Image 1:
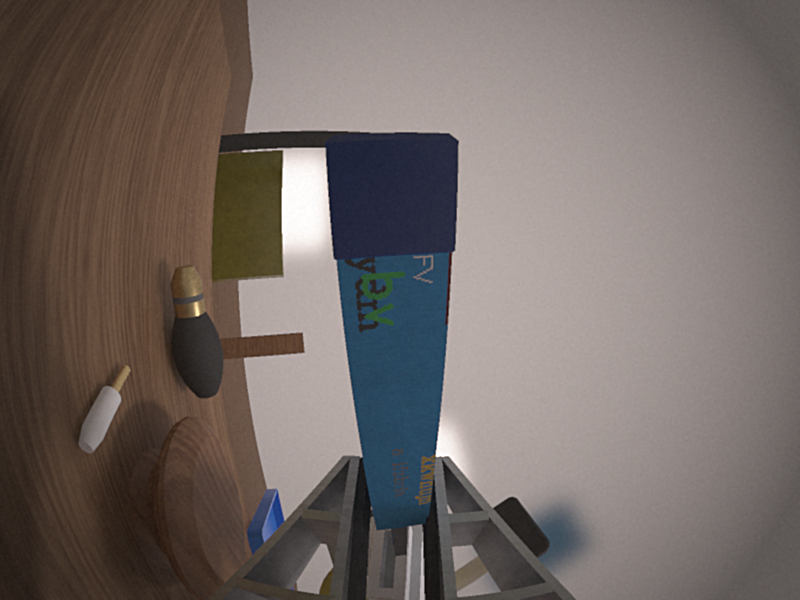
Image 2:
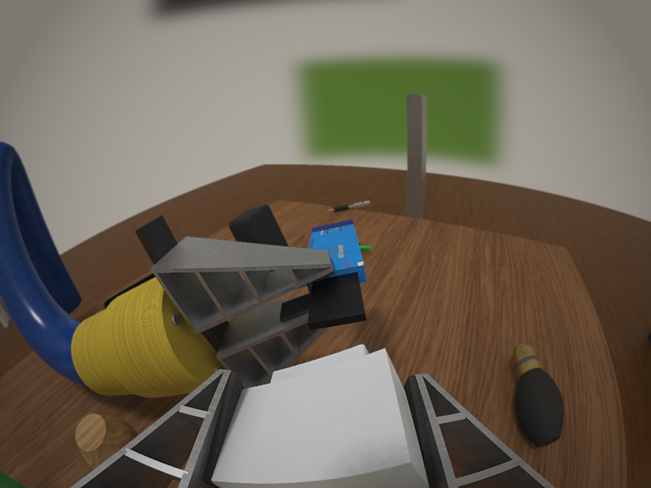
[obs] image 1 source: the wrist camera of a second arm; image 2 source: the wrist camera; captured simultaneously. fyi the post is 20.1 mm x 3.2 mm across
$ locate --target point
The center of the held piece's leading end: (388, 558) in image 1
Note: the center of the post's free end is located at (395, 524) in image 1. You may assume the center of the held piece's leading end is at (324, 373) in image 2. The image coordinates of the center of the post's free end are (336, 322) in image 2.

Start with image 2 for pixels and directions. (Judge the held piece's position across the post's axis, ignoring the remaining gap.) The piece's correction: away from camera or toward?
Toward the camera.
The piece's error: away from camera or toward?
Away from the camera.
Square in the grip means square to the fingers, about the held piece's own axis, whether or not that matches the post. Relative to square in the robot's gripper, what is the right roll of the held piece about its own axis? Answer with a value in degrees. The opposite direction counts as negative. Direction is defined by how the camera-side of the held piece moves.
-26
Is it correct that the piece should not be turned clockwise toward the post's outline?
No
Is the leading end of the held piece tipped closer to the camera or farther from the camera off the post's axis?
Farther
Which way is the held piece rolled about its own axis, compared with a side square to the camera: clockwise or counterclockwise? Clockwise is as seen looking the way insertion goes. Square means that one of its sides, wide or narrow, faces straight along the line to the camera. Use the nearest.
Counterclockwise
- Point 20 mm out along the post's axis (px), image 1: (397, 545)
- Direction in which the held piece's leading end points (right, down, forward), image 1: [-0.12, -0.87, -0.47]
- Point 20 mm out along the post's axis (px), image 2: (338, 366)
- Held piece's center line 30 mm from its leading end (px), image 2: (319, 462)
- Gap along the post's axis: 19.0 mm
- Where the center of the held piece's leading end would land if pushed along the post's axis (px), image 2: (325, 331)
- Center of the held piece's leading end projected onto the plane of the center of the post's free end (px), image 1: (385, 540)
